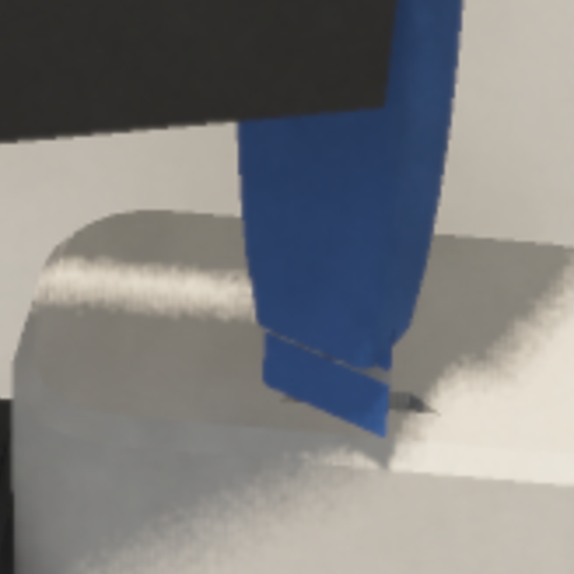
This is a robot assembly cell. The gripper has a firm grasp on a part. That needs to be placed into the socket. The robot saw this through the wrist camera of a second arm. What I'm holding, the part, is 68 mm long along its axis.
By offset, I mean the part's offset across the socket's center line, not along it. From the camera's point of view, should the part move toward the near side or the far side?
Toward the far side.

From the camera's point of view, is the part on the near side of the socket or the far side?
The near side.

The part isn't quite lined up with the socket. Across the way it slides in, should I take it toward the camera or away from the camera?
away

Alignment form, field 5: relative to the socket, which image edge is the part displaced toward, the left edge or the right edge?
Left edge

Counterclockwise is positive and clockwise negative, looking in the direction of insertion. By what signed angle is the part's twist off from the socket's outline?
-27.7°

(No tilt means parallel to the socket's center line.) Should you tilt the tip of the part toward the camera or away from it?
toward

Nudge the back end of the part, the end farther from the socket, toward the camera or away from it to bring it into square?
Away from it
